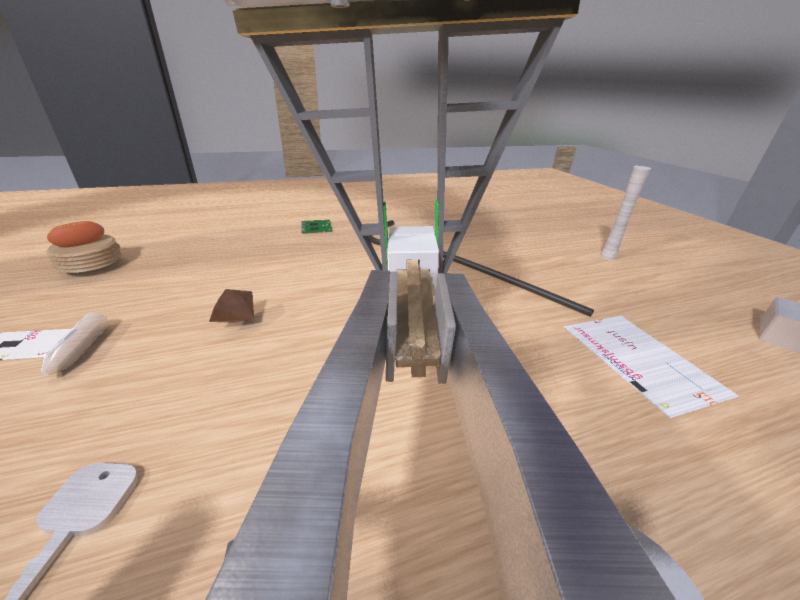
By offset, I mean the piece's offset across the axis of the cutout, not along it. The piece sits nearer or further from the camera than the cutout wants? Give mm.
Nearer, 2.5 mm.

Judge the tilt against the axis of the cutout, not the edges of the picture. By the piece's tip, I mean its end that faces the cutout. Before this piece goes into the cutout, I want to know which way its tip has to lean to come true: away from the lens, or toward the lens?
Away from the lens

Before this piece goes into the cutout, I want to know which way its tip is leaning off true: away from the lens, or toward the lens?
Toward the lens

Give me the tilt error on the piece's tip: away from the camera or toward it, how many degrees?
Toward the camera, 4°

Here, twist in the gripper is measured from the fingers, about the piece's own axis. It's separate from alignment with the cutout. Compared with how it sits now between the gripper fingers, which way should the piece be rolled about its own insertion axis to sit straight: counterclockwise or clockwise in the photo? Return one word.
clockwise

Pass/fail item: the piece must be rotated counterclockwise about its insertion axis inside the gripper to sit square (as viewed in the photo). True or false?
False
